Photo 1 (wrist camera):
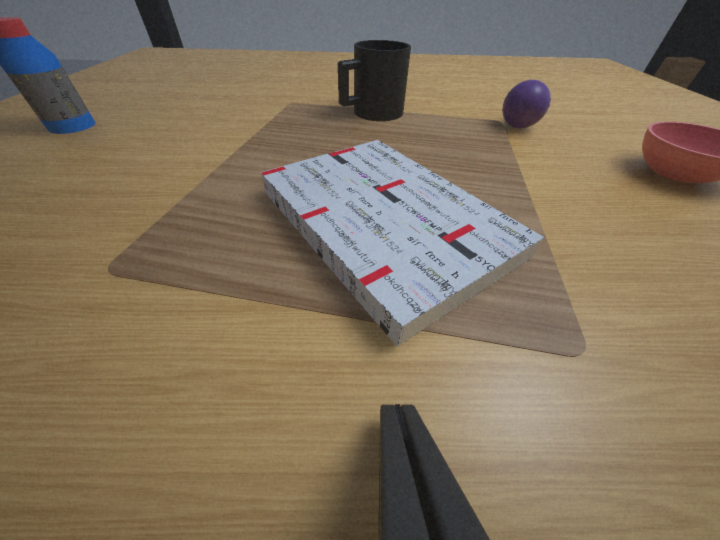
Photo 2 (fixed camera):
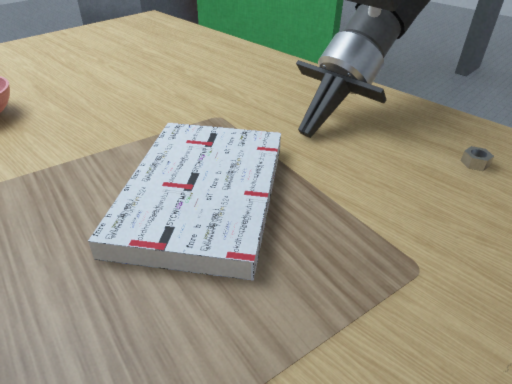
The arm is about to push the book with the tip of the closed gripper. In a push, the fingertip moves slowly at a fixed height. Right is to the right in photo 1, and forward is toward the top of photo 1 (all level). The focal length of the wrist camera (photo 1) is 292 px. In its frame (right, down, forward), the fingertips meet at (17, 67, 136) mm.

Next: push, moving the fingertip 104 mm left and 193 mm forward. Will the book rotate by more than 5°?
No
